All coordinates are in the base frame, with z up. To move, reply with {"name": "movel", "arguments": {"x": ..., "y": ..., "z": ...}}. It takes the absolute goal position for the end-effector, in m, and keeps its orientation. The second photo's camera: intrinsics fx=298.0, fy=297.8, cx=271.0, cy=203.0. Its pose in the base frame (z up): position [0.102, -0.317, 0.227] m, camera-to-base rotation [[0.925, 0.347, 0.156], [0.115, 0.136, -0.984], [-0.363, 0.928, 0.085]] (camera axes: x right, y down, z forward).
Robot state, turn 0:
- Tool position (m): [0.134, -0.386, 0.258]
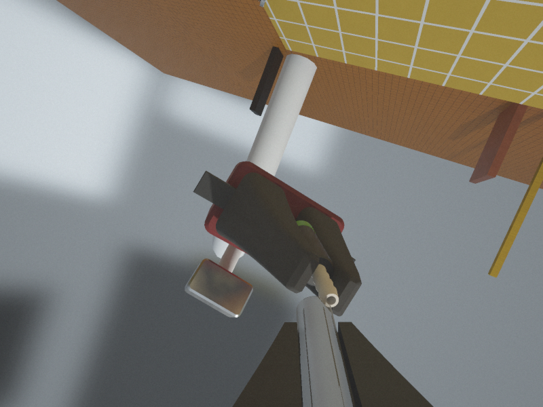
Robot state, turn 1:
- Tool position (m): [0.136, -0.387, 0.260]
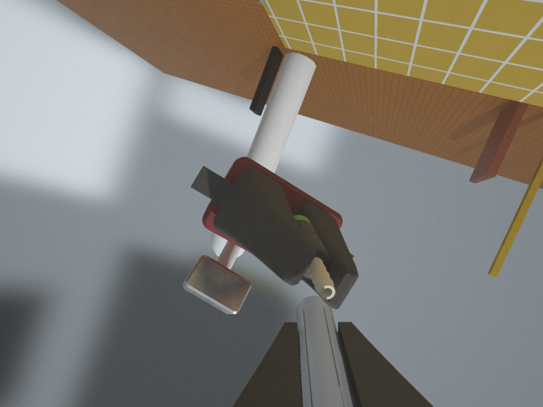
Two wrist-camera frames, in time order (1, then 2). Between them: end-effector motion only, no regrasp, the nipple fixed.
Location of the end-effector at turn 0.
[0.134, -0.386, 0.258]
